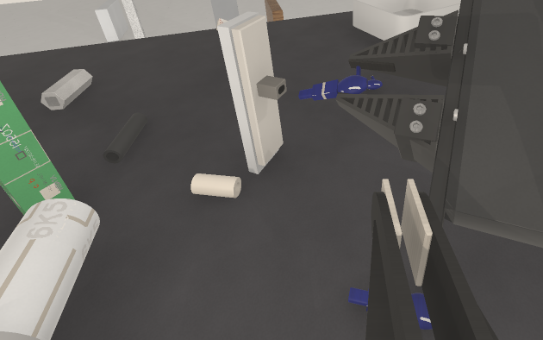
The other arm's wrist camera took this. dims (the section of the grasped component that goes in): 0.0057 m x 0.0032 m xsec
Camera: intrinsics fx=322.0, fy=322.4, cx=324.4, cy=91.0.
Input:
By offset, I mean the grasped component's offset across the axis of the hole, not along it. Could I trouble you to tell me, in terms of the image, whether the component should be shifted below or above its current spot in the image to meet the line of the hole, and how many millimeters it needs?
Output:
Above, 1.1 mm

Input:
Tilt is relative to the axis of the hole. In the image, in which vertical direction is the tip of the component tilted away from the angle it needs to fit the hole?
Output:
Down

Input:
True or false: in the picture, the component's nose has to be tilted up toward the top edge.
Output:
True

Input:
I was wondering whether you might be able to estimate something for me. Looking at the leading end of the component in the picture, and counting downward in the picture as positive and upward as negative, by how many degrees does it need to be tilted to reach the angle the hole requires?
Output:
-20°
